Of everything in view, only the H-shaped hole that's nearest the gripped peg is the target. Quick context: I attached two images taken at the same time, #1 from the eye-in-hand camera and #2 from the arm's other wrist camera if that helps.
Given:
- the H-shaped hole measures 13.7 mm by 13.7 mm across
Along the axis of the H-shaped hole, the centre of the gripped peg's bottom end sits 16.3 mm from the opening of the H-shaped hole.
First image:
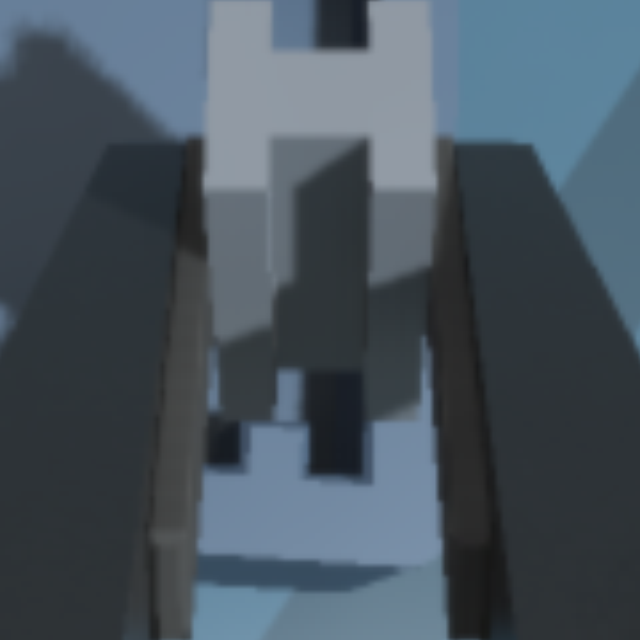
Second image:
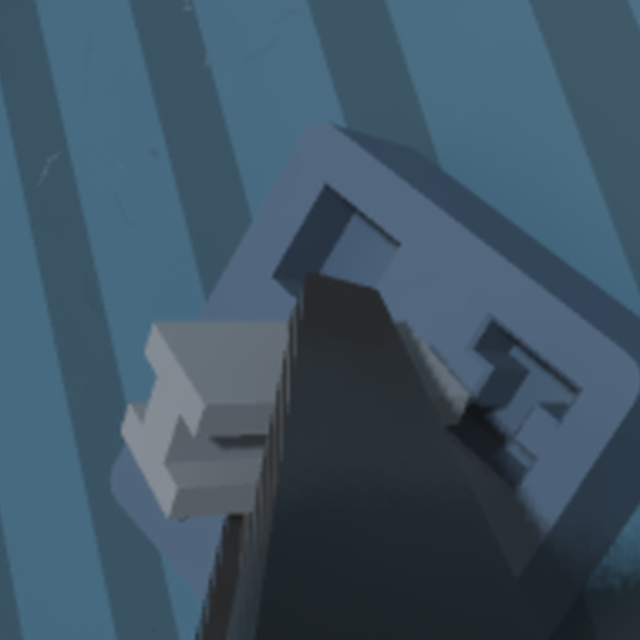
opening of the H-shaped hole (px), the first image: [279, 374]
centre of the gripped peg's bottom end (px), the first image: [319, 330]
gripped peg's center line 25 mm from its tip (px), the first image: [319, 135]
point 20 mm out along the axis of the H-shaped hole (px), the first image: [351, 320]
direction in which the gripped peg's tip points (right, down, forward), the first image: [0.00, 0.63, 0.78]
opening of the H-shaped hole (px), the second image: [500, 403]
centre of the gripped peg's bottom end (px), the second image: [416, 408]
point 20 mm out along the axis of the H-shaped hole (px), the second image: [402, 398]
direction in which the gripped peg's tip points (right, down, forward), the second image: [0.85, 0.05, 0.52]
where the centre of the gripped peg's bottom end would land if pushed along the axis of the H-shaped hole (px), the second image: [494, 411]
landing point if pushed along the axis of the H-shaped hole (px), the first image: [263, 374]
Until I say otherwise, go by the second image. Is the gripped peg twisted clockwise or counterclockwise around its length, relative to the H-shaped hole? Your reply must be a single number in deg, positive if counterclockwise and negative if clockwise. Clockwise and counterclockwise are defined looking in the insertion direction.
0
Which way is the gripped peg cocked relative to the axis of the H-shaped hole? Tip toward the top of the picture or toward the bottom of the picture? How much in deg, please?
up, 4°
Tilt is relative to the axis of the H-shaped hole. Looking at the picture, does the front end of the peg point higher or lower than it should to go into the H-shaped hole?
higher
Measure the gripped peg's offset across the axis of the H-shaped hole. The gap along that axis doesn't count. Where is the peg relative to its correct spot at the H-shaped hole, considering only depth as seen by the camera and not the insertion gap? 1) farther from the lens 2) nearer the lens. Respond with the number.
1
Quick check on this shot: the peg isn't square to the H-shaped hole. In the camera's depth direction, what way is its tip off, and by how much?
Toward the camera, 21°
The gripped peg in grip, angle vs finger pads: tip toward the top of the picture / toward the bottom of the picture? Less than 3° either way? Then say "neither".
neither
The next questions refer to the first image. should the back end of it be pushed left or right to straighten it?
right
